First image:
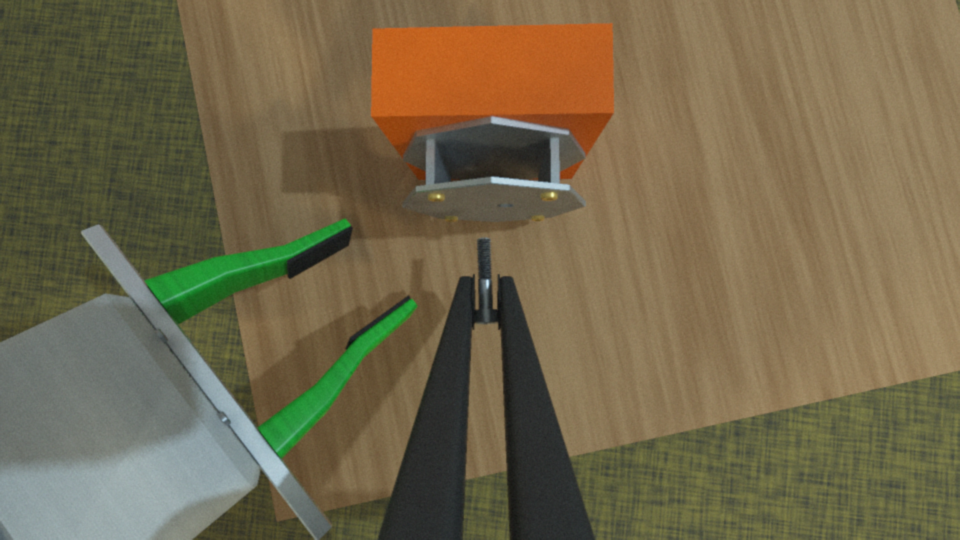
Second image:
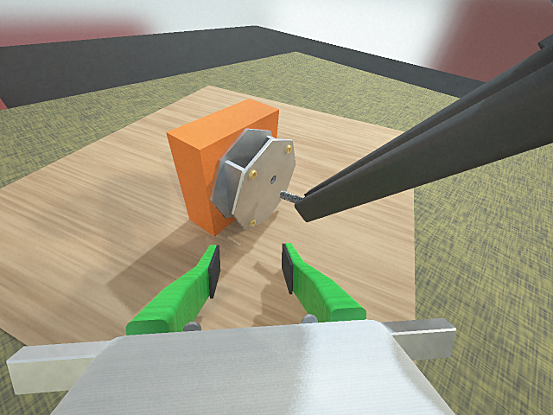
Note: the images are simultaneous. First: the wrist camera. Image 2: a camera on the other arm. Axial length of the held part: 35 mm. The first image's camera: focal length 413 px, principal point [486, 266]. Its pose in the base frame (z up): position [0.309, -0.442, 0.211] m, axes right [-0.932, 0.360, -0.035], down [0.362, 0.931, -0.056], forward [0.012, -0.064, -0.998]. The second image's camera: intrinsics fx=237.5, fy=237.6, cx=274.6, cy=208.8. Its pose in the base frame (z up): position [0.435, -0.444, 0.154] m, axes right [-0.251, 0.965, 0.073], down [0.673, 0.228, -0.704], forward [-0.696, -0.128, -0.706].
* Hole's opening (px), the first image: [505, 205]
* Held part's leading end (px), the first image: [483, 239]
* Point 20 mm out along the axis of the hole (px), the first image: [505, 254]
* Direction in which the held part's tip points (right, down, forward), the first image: [-0.03, -0.99, 0.17]
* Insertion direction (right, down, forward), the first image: [0.00, -1.00, 0.06]
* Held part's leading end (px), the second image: [281, 194]
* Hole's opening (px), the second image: [273, 179]
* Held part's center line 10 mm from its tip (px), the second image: [293, 198]
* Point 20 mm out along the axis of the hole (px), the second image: [295, 191]
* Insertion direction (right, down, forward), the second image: [-0.81, -0.45, 0.37]
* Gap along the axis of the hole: 13.8 mm
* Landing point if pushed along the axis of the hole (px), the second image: [266, 185]
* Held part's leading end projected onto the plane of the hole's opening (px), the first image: [483, 205]
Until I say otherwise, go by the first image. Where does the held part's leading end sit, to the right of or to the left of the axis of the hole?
Left
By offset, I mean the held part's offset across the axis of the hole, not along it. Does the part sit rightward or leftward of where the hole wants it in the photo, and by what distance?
Leftward, 9.0 mm
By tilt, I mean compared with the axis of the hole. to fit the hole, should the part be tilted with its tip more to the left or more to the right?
right
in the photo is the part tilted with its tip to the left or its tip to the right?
left
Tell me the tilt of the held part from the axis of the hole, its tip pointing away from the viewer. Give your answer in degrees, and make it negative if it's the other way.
7
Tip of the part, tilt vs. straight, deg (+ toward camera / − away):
-7°
